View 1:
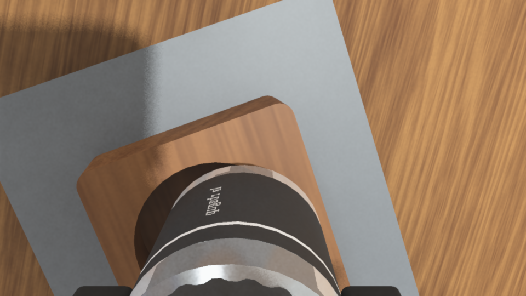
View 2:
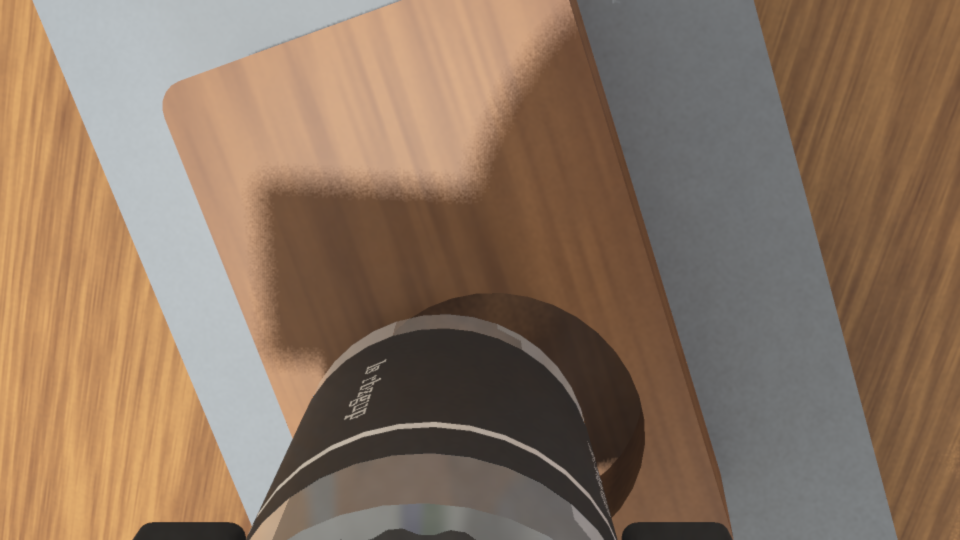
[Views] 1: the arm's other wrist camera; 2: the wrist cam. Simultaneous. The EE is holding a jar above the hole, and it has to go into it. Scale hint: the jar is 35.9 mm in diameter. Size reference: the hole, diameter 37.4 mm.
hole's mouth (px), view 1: (215, 239)
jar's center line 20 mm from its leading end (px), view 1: (240, 277)
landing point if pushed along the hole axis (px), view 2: (448, 436)
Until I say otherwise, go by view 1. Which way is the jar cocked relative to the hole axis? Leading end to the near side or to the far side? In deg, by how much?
0 degrees
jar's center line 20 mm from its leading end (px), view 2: (438, 520)
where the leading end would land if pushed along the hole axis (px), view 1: (242, 233)
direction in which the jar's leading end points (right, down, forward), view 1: [0.00, -0.22, 0.97]
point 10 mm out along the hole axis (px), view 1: (217, 256)
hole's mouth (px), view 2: (498, 431)
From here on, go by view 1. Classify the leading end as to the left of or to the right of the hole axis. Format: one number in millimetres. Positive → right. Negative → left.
6.7
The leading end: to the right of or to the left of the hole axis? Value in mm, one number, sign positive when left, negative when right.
-6.7
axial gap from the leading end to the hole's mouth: 2.5 mm
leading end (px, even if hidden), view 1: (243, 237)
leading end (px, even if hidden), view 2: (445, 445)
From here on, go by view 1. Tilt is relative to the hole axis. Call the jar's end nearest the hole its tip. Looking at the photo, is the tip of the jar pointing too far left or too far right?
It's pointing too far right.
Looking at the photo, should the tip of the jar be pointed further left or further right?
It should be pointed further left.
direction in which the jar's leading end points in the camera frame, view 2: [0.00, -0.22, 0.97]
